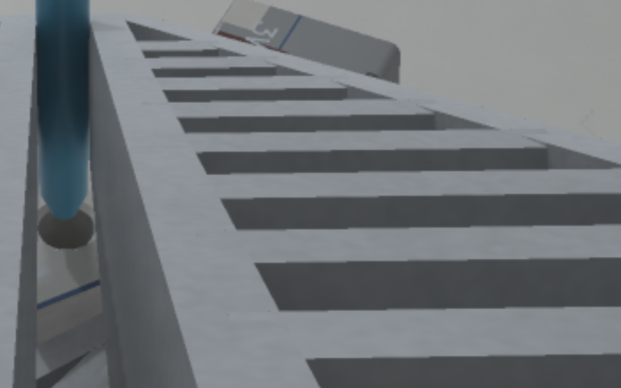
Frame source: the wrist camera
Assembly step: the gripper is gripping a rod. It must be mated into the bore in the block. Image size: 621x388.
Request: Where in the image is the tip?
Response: (64,209)
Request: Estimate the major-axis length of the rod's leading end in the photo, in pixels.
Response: 27 px
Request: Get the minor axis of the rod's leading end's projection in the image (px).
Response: 20 px
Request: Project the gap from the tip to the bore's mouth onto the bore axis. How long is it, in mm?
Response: 2.2 mm
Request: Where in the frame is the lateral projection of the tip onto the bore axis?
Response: (66,209)
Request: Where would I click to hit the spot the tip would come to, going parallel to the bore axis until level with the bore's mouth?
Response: (64,224)
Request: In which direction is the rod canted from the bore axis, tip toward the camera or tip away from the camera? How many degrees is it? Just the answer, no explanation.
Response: 0 degrees
